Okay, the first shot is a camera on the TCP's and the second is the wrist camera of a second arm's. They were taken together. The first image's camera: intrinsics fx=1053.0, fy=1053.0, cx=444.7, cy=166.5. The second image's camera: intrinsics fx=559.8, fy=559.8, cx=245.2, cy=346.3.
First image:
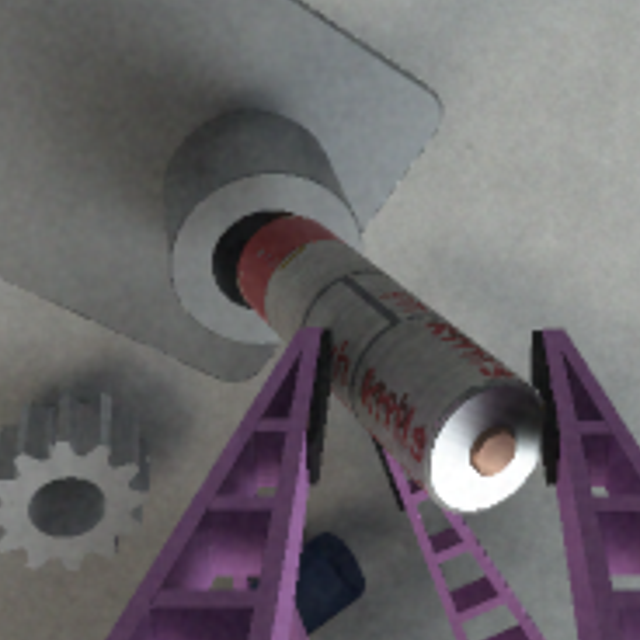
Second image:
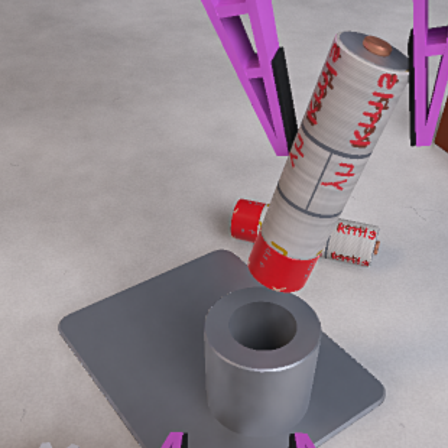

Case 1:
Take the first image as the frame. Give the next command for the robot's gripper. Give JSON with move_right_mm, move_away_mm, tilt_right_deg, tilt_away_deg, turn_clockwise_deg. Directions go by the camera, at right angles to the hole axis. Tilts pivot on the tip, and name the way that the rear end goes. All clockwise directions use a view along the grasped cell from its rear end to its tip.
{"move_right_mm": -2.3, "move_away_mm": 5.2, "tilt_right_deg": -15, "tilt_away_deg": 1, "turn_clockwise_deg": 0}
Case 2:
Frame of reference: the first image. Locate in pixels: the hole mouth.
(269,261)
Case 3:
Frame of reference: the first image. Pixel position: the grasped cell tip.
(287,265)
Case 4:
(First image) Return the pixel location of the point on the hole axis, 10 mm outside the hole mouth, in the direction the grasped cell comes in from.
(277,293)
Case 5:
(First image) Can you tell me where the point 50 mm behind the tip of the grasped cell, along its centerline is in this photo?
(489,448)
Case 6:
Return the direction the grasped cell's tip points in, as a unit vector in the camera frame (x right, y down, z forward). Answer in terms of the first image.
[-0.51, -0.27, 0.82]
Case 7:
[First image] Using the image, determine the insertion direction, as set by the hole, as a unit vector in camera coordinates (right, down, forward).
[-0.27, -0.37, 0.89]
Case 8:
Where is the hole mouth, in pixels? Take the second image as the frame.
(262,325)
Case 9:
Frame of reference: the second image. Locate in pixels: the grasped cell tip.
(276,271)
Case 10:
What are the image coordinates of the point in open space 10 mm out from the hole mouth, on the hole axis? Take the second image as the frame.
(264,294)
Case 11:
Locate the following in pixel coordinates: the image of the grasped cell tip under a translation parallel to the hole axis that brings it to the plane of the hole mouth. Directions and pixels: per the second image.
(273,310)
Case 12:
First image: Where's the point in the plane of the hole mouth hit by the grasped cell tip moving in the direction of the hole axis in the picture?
(275,226)
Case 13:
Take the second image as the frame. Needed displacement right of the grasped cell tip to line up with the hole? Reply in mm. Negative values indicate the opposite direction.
-2.3
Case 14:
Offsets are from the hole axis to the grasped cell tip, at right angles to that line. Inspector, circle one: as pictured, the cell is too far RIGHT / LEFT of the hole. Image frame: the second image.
Right
